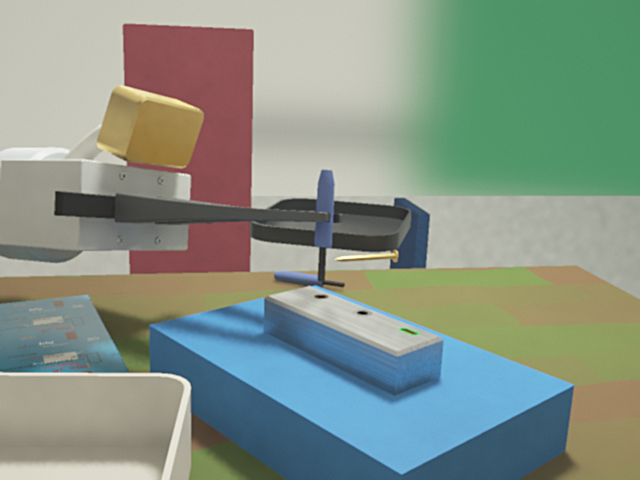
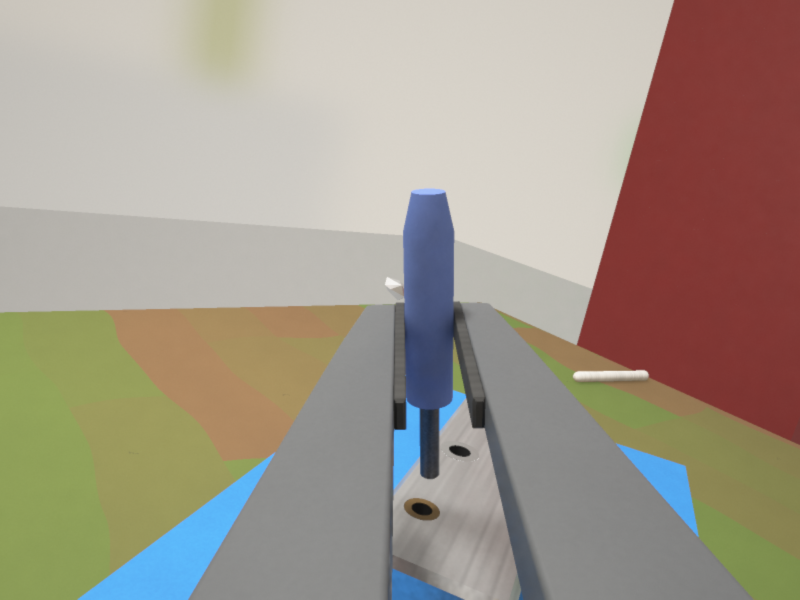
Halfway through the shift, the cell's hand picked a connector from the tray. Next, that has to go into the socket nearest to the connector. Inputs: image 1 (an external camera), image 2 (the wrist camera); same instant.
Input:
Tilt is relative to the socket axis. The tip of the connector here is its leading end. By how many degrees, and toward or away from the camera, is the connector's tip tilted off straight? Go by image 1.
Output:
13 degrees, toward the camera.
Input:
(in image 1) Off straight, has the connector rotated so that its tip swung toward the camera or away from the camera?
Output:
Toward the camera
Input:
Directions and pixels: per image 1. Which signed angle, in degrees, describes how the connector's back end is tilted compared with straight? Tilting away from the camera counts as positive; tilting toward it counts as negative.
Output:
+13°
